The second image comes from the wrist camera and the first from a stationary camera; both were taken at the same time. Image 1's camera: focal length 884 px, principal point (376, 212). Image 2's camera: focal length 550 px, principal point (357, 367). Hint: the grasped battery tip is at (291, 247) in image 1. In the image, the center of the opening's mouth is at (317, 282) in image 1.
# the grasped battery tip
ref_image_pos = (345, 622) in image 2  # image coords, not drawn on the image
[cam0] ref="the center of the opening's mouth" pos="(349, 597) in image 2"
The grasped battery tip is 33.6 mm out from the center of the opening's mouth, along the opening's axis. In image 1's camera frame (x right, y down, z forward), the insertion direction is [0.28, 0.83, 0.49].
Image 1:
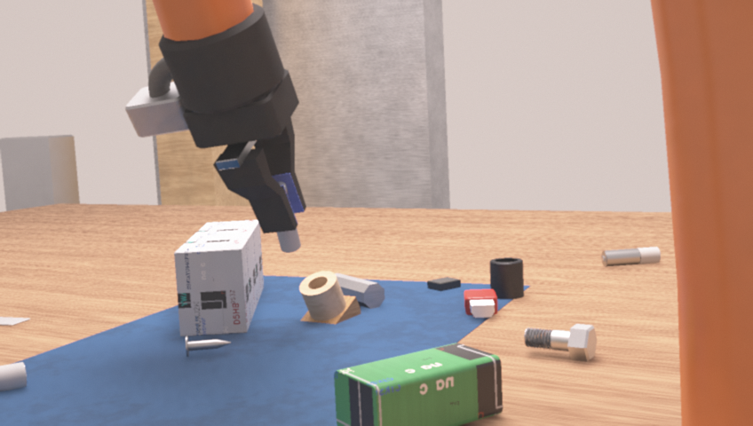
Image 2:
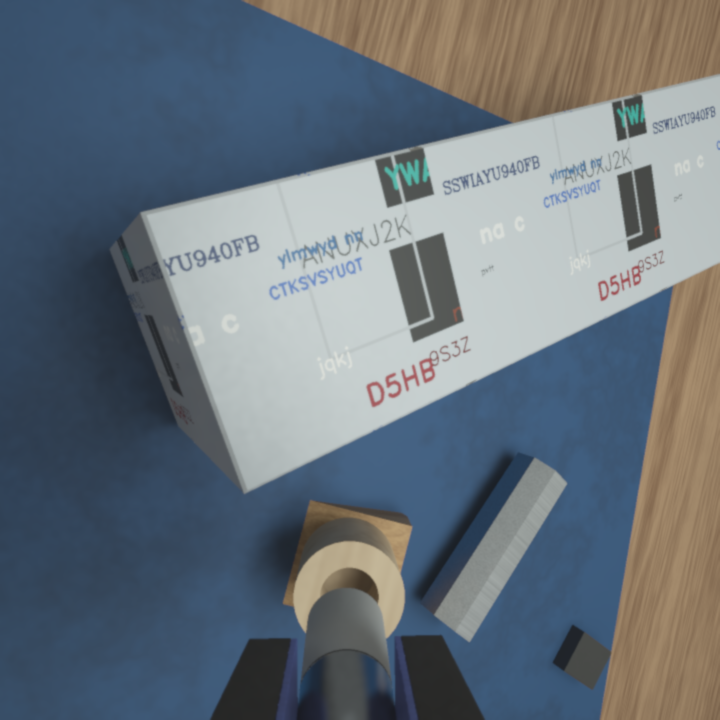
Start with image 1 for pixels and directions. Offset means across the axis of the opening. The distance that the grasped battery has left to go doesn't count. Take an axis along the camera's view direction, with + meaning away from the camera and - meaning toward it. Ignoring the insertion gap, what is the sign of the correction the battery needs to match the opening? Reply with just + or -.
-
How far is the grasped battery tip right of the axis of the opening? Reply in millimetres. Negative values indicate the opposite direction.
-8.1
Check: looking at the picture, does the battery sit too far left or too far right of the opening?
Too far left
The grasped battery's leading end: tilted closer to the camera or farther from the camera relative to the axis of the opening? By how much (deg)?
4° farther
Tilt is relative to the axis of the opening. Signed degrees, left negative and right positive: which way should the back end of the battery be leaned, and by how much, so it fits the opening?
-7°
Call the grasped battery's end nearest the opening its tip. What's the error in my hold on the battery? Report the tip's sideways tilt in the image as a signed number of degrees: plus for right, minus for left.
-7°
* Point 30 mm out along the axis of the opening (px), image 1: (304, 248)
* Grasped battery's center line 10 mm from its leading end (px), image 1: (288, 235)
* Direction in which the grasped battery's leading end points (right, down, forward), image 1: [0.16, 0.83, 0.53]
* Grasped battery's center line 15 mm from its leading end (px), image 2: (346, 676)
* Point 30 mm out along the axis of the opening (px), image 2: (352, 658)
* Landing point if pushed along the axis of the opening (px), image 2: (343, 562)
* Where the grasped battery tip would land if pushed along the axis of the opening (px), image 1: (306, 285)
